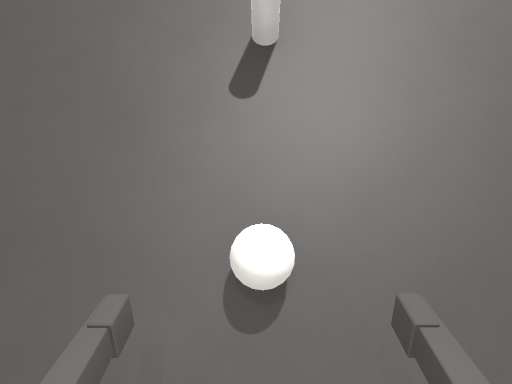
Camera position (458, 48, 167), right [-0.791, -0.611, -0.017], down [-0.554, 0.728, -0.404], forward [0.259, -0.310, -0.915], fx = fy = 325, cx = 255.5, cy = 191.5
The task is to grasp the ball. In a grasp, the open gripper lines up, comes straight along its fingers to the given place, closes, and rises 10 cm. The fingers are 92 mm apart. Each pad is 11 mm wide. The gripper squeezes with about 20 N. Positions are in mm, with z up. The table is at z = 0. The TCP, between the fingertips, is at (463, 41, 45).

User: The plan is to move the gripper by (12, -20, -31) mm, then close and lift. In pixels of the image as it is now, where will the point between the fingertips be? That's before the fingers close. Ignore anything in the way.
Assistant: (267, 262)

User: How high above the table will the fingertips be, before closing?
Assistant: 14 mm

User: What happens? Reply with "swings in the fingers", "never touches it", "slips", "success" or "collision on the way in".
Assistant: success

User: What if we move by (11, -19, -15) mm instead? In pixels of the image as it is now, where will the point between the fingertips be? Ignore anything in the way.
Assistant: (268, 257)
